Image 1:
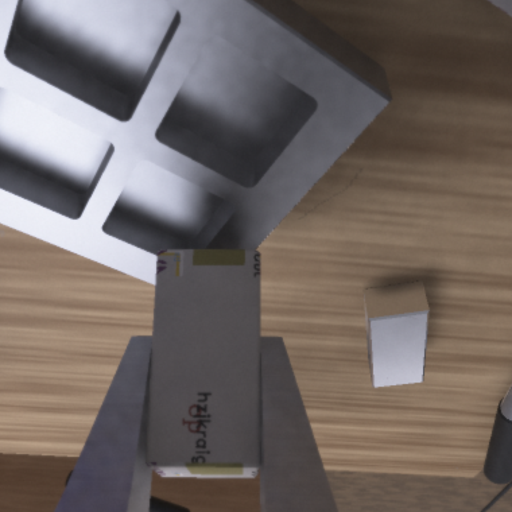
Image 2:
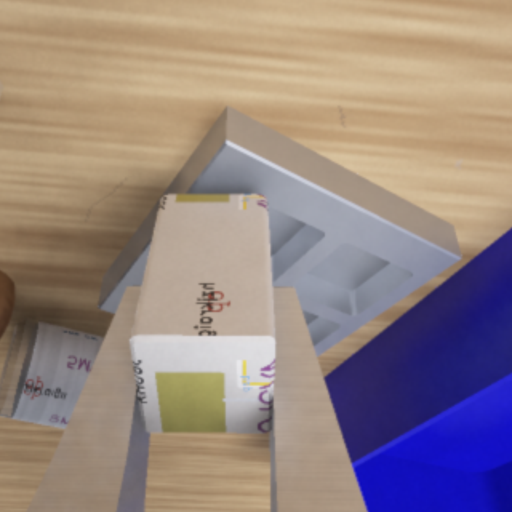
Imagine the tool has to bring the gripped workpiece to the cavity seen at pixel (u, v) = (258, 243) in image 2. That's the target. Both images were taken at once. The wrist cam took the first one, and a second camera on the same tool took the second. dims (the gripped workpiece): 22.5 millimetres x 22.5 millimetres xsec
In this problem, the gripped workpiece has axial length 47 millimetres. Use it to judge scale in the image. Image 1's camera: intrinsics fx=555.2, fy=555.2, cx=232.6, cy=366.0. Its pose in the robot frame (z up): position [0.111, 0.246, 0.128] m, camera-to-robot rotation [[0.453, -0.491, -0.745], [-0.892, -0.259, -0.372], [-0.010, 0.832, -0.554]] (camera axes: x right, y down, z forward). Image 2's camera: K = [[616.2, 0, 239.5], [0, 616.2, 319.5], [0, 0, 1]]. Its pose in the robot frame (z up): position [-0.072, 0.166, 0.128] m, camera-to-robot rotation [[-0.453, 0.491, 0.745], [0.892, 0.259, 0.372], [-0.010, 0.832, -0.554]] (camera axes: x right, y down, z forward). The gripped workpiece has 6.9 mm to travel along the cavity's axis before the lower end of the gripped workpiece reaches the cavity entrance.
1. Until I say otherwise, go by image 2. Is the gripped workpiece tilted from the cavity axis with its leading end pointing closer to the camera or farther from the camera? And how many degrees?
17° farther
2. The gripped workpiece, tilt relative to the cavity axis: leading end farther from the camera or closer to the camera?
farther
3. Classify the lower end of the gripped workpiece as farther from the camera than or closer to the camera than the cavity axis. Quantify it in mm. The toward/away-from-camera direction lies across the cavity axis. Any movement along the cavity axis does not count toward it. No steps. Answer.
9.3 mm closer
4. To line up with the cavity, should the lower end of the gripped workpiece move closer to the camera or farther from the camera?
farther
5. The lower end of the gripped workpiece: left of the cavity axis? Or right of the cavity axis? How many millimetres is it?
10.0 mm left
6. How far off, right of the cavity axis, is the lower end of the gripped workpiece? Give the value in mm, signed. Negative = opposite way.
-10.0
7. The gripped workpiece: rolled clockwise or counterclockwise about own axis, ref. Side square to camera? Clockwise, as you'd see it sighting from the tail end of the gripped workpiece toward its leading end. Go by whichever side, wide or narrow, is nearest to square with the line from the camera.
counterclockwise
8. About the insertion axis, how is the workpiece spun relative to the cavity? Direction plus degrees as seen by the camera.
CCW 32°
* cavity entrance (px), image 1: (167, 219)
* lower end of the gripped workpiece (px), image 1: (211, 271)
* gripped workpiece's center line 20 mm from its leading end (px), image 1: (208, 352)
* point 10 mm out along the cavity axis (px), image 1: (163, 250)
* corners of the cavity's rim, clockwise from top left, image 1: (141, 157), (238, 206), (188, 269), (99, 231)
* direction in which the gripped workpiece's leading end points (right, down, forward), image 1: [0.01, -0.96, 0.29]
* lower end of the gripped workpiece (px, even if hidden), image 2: (215, 238)
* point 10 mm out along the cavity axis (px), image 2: (259, 276)
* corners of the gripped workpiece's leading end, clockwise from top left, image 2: (164, 196), (264, 196), (262, 277), (171, 277)
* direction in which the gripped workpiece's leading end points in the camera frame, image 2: [0.01, -0.63, 0.77]
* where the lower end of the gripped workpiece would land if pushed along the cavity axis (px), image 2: (216, 215)
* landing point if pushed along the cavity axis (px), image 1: (212, 249)
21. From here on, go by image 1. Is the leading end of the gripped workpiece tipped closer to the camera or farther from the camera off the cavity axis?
closer
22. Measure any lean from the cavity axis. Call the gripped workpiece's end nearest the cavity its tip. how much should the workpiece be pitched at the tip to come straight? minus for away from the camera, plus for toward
-17°
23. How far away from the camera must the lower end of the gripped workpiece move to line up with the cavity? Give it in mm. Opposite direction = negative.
-8.2
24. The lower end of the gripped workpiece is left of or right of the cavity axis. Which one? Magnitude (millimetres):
10.9 mm right
